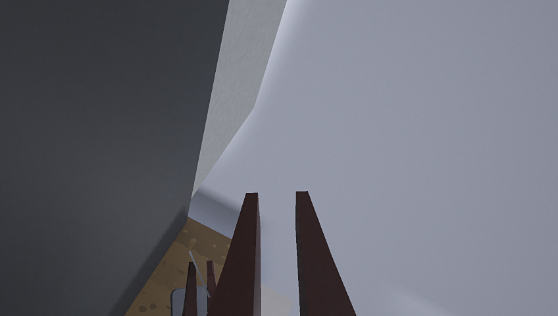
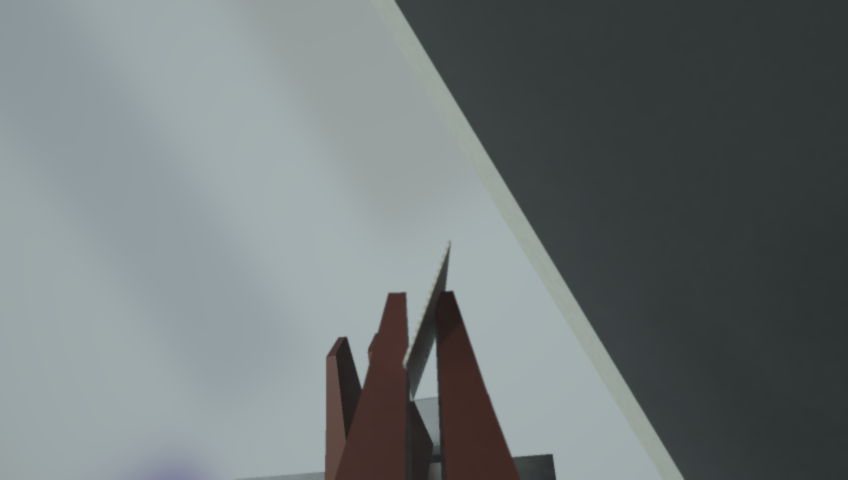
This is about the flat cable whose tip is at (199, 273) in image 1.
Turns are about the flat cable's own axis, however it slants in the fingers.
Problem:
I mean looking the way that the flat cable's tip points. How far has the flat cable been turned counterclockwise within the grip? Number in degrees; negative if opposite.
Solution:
-22
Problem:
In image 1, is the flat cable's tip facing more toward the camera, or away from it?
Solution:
Toward
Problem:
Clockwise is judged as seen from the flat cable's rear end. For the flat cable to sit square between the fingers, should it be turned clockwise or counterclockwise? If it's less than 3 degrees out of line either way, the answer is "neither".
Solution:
Counterclockwise
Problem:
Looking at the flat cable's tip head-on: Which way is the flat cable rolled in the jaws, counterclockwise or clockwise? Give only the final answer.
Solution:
Counterclockwise
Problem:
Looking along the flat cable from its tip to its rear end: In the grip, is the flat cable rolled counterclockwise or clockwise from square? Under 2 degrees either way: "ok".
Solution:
Counterclockwise
